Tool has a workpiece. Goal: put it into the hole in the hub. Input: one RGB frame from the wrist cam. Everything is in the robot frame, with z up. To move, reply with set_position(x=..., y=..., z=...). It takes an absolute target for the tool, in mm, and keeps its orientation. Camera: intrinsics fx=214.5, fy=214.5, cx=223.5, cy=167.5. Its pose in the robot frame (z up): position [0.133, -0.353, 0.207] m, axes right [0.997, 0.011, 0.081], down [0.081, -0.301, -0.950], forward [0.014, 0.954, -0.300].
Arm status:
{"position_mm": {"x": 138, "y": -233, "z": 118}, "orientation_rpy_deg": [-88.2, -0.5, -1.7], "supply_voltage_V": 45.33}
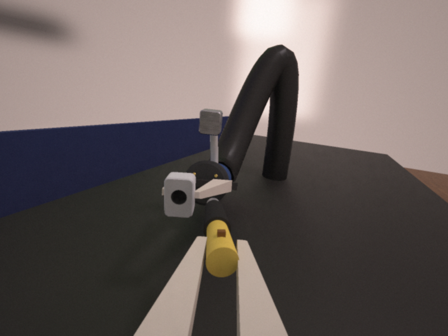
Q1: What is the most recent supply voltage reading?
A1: 45.33 V
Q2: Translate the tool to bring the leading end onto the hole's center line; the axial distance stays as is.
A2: set_position(x=105, y=-234, z=121)
